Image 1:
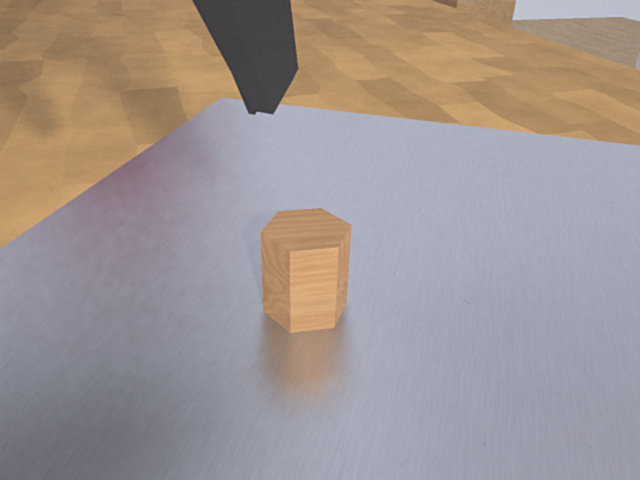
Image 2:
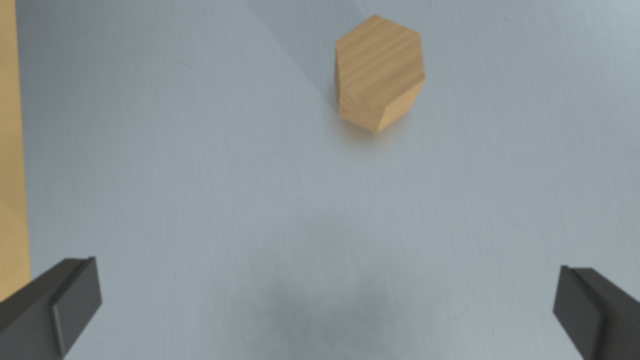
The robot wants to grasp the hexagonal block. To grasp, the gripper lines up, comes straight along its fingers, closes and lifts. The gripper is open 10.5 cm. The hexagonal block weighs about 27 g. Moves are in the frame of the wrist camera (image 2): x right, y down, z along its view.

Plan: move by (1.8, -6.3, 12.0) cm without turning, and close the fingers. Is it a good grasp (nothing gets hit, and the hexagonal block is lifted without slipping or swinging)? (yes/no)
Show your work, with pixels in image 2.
Open fingertips: (247, 92) and (481, 95)
Their height above the table: 2.2 cm
Way in: clear.
The fingers overlap it by 2.5 cm from their tips.
Width at the pads: 3.5 cm
Once gripped, the pads press on it head-on.
Weight: about 27 g
Center of mass: (375, 77)
The pads can hold that.
Answer: yes

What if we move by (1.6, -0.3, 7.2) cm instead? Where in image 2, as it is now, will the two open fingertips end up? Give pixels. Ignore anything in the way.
(224, 235) and (515, 240)

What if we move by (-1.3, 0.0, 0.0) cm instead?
(41, 279) and (497, 288)

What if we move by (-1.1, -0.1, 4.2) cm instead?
(117, 250) and (459, 256)
